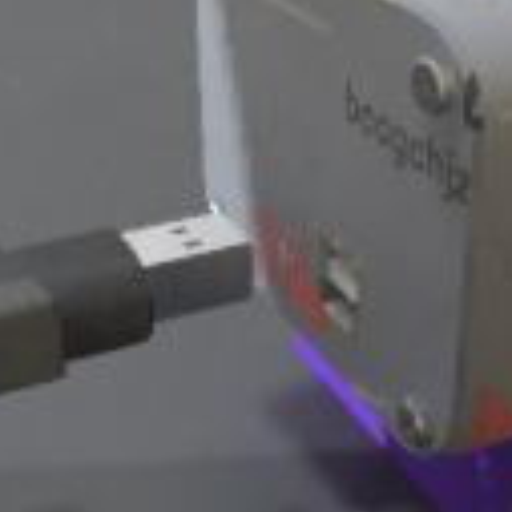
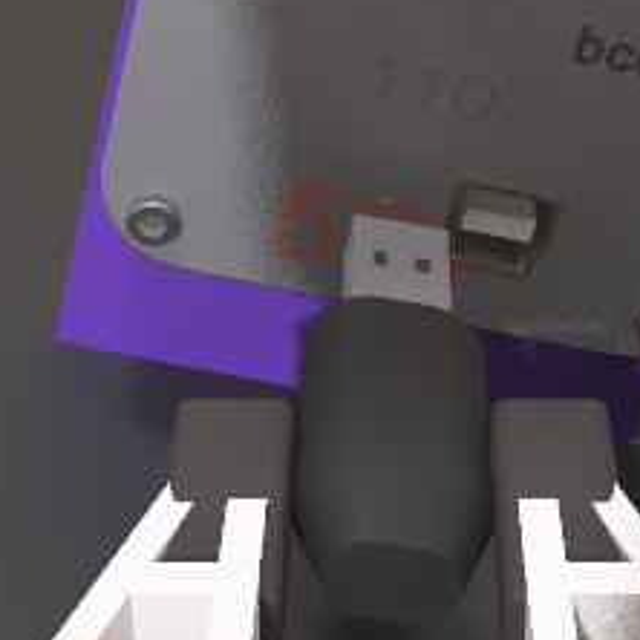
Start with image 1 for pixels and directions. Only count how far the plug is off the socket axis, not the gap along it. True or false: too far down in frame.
False

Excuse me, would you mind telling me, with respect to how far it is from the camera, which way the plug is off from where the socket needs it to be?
Too far from the camera

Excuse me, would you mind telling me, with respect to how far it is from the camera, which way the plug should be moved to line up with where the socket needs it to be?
Nearer the camera
